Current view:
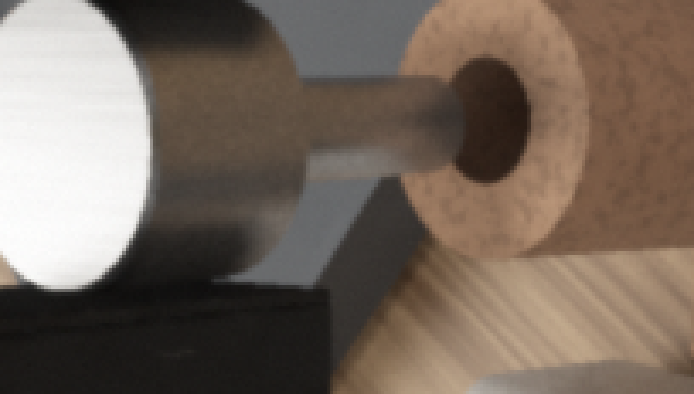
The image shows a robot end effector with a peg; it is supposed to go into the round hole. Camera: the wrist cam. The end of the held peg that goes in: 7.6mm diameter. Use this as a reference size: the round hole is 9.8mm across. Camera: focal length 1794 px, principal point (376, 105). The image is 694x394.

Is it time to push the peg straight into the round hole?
Not yet. Tilt the peg's tail end 6° away from the camera, pivoting on its tip. Move the peg 4.2 mm towards the camera. Then slide it straight in.
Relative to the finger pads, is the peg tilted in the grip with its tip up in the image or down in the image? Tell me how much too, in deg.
2° up
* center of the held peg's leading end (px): (427, 123)
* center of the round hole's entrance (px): (484, 120)
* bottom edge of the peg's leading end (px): (428, 172)
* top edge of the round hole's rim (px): (485, 56)
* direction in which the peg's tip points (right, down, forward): [0.68, -0.02, 0.73]
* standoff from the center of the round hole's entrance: 2.0 mm
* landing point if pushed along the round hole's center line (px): (447, 123)
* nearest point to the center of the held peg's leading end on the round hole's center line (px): (465, 120)
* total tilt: 6°
